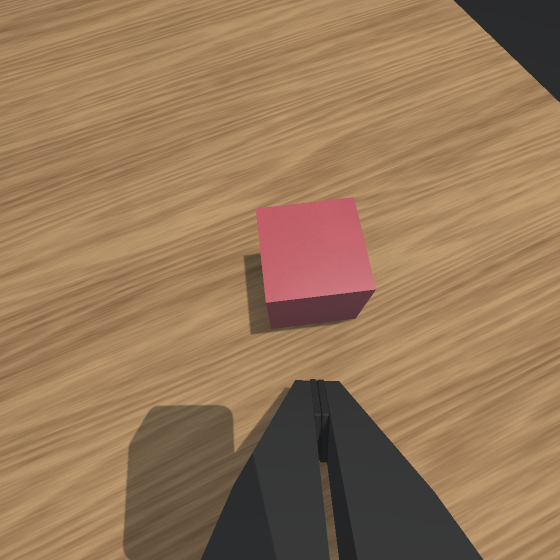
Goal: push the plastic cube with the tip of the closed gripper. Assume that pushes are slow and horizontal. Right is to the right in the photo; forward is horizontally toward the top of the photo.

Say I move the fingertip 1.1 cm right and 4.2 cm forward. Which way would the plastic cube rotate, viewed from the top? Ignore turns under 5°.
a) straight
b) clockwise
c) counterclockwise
c

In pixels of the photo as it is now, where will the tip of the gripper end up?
[339, 290]

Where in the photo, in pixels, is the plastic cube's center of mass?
[309, 267]

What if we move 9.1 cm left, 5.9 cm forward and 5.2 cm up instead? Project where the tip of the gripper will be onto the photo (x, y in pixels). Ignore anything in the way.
[0, 174]

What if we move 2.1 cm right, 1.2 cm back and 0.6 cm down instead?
[373, 435]
